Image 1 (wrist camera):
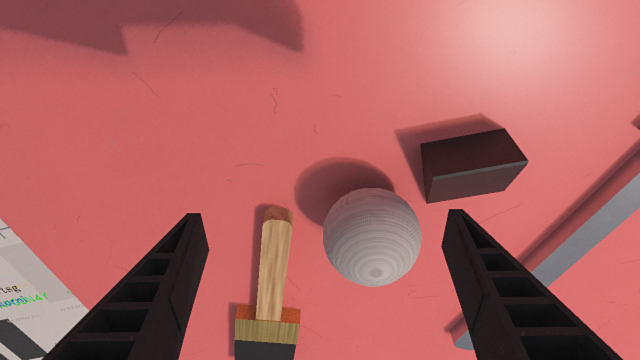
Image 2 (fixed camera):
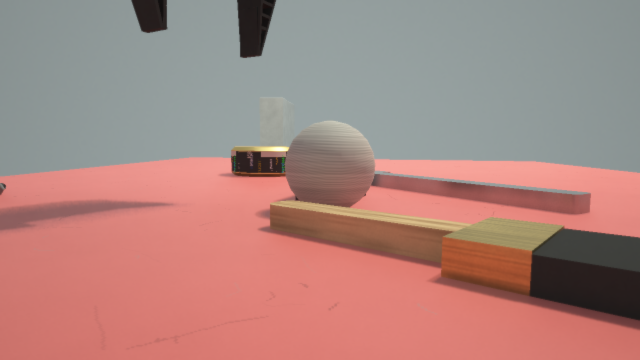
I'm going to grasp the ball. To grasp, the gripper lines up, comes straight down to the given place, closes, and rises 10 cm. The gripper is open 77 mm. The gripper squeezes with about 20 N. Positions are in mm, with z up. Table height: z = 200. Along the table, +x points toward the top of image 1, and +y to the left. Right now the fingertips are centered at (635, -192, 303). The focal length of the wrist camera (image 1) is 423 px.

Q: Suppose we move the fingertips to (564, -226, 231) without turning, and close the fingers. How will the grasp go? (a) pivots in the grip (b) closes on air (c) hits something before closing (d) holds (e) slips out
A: d

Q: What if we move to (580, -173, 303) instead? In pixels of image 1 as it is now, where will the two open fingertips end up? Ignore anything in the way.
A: (179, 334) and (372, 331)

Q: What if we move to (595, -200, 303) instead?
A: (242, 309) and (447, 307)

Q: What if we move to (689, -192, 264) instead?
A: (204, 23) and (445, 18)

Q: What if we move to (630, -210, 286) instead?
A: (267, 209) and (480, 205)
